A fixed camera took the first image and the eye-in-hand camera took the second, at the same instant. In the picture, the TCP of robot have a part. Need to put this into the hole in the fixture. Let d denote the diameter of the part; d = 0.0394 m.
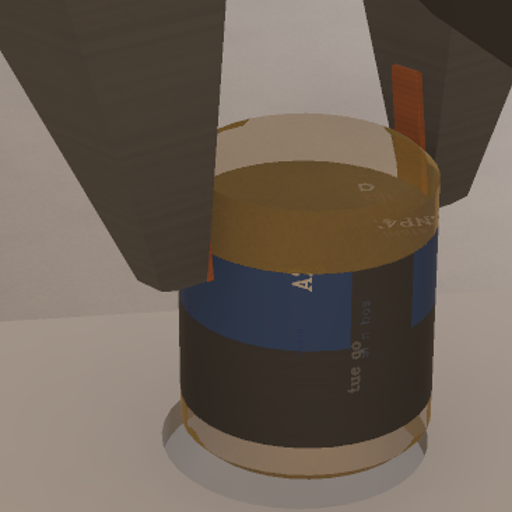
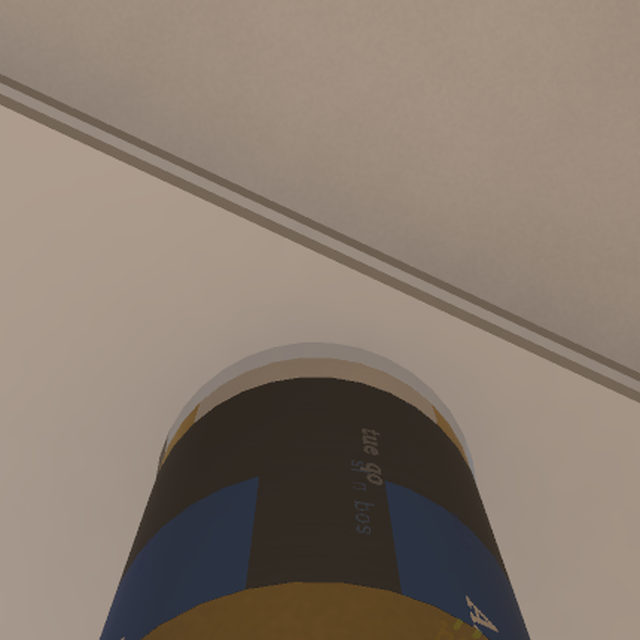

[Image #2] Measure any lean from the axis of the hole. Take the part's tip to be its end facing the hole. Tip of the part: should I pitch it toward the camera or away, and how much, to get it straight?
Away, 2°
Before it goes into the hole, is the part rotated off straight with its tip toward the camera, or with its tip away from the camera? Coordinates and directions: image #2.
It's rotated with its tip toward the camera.
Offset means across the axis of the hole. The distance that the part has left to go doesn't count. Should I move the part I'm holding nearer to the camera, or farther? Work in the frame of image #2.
I should move it farther.
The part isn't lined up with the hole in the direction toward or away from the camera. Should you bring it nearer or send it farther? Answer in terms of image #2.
Farther
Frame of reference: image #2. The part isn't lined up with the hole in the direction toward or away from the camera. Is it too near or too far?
Too near
